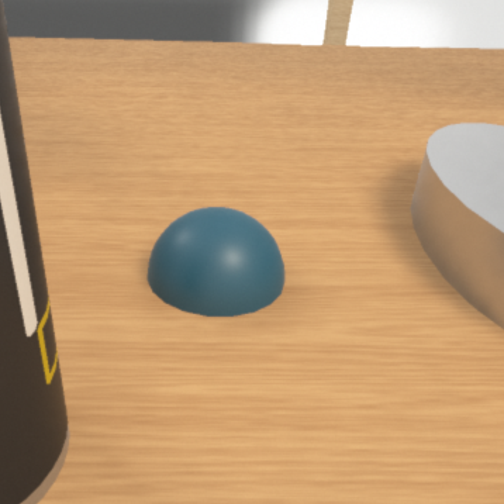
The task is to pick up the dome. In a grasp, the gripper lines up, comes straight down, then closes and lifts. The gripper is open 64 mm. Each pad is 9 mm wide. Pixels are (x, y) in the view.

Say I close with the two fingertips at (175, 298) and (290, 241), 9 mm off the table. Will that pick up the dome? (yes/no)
yes
